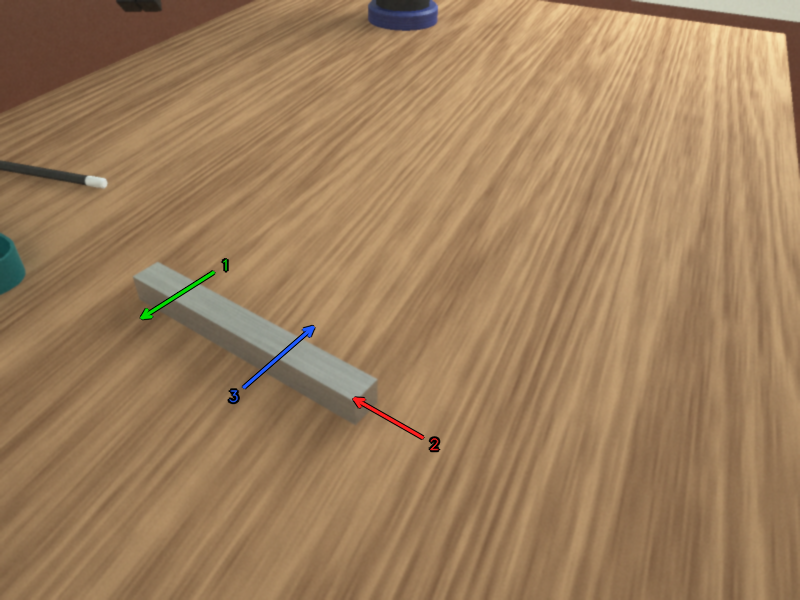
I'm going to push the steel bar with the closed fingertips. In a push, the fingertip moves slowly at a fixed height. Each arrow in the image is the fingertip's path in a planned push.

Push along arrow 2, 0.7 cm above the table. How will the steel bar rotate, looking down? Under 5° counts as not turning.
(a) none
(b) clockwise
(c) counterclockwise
a
